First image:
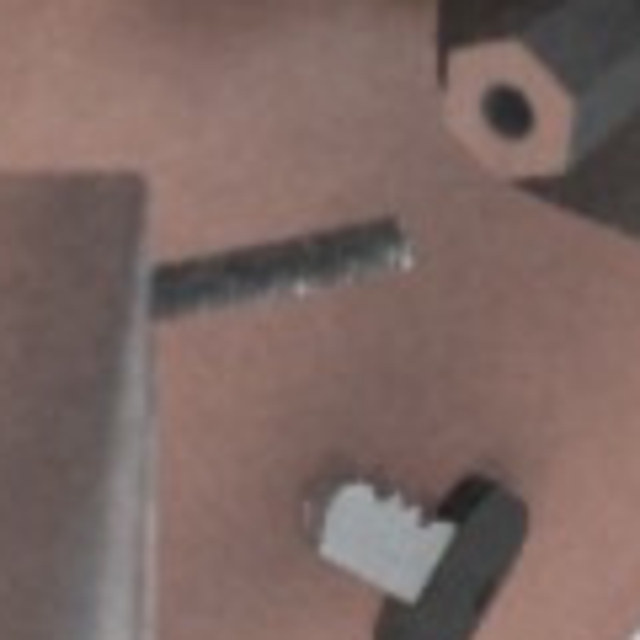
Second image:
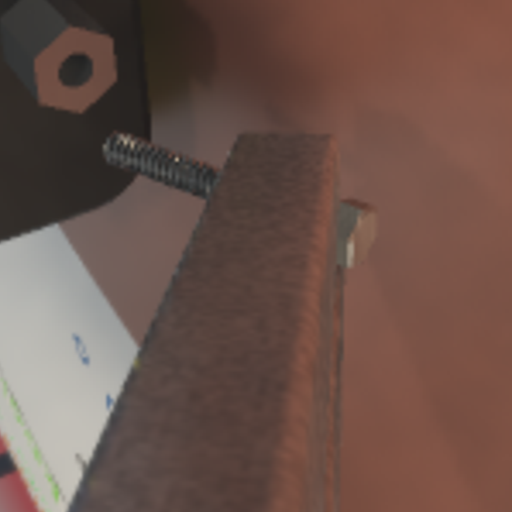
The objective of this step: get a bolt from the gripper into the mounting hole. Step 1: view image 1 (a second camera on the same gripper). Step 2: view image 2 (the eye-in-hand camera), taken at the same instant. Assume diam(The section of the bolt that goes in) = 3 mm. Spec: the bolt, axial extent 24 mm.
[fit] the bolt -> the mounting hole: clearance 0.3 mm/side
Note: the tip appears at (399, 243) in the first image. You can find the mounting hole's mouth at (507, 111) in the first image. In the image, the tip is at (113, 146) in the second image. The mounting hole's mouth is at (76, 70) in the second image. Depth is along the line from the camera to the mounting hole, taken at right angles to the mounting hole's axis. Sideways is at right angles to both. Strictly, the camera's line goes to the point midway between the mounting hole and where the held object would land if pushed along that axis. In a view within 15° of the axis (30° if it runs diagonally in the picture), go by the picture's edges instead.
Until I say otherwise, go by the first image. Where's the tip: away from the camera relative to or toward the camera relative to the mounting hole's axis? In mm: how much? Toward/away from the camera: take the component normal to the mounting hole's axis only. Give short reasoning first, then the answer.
The first image: tip at (399, 243), mounting hole at (507, 111)
The second image: tip at (113, 146), mounting hole at (76, 70)
Let g be the gap along the axis, d the offset away from the first image's camera, and s the offset downward in the first image
s ≈ 1.9 mm
In the first image it looks 8.3 mm out along the axis: 0.67 g + 0.75 d - 0.01 s = 8.3
In the second image it looks 6.9 mm out along the axis: 0.55 g - 0.32 d - 0.77 s = 6.9
Solving: g = 14.3 mm, d = -1.6 mm
Answer: Toward, 1.6 mm

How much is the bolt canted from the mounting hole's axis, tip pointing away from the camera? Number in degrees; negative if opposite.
-15

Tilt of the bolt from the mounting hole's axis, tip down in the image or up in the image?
Down
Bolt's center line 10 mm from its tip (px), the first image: (216, 282)
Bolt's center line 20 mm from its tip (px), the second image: (319, 222)
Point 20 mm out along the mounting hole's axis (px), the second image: (168, 167)
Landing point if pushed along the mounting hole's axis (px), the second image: (53, 78)
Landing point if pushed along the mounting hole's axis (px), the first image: (544, 124)
